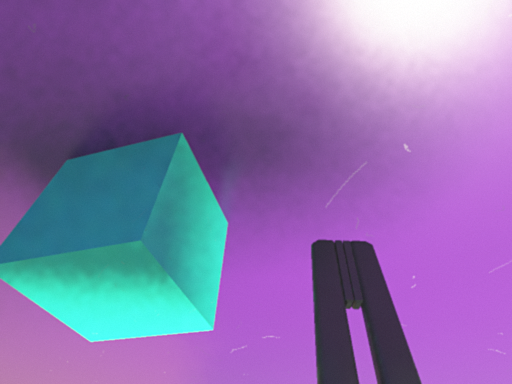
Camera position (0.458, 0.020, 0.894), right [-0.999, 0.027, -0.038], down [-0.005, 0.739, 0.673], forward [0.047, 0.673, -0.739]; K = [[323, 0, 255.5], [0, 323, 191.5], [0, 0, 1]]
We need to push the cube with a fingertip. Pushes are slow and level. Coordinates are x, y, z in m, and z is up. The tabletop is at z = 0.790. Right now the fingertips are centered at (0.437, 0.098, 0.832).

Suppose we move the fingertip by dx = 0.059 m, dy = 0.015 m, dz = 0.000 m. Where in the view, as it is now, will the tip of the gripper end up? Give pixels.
(158, 268)

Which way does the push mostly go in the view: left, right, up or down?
left

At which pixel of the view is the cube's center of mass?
(135, 239)

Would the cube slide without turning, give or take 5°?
Yes.

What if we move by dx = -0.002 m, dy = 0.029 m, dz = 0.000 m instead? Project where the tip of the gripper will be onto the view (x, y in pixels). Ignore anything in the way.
(335, 295)

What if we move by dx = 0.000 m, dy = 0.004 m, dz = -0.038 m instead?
(324, 174)
